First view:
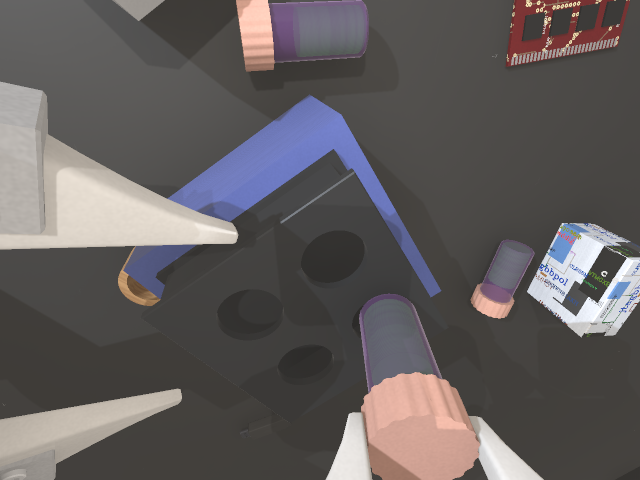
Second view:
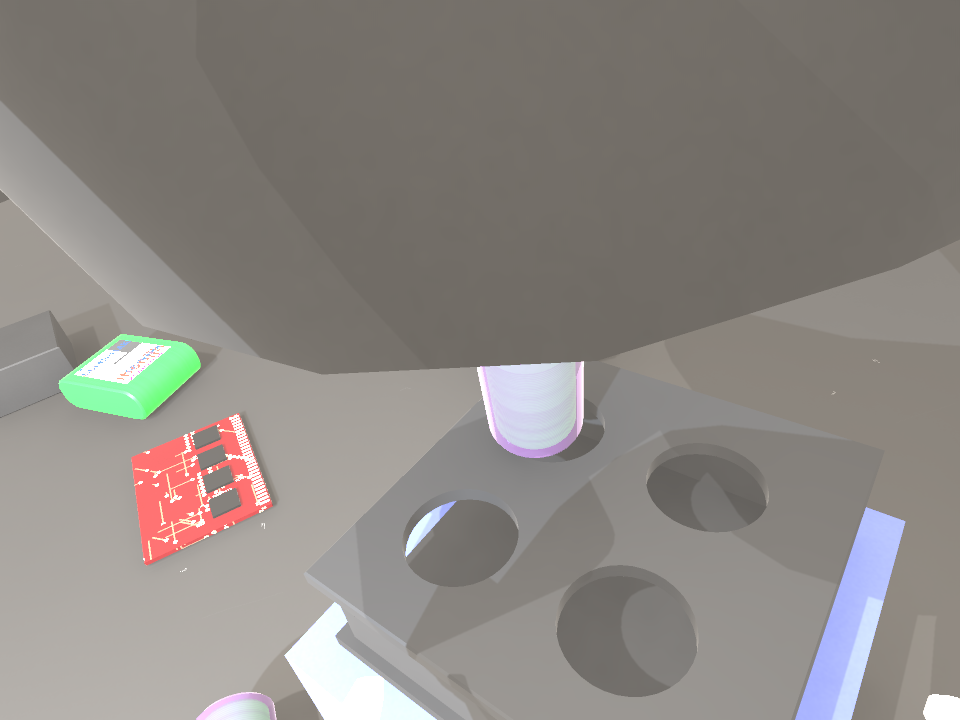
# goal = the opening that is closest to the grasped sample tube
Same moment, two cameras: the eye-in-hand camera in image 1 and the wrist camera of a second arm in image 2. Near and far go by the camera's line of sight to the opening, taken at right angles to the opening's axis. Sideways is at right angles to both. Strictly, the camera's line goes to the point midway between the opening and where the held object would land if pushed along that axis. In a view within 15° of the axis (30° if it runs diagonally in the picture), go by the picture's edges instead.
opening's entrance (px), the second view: (554, 425)
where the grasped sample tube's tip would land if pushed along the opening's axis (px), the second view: (536, 426)
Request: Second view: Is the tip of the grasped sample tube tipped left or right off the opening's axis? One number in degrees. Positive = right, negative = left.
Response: -0.3
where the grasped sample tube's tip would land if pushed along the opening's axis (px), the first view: (384, 311)
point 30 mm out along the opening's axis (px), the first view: (419, 394)
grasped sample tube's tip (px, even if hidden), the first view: (387, 315)
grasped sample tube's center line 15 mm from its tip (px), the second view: (531, 375)
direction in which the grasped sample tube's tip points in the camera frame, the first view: [0.03, -0.41, 0.91]
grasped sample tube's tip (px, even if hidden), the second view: (535, 419)
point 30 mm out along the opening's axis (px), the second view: (544, 301)
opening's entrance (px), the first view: (380, 319)
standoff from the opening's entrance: 2.2 mm
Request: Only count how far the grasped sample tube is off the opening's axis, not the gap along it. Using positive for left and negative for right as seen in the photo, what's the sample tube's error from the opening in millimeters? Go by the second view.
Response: +3.6 mm
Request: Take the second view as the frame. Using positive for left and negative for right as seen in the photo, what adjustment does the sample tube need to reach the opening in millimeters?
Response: -3.6 mm
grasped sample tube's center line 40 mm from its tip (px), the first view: (414, 422)
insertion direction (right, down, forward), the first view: [-0.20, -0.48, 0.85]
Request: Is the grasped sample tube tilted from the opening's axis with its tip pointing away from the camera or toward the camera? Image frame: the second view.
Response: away
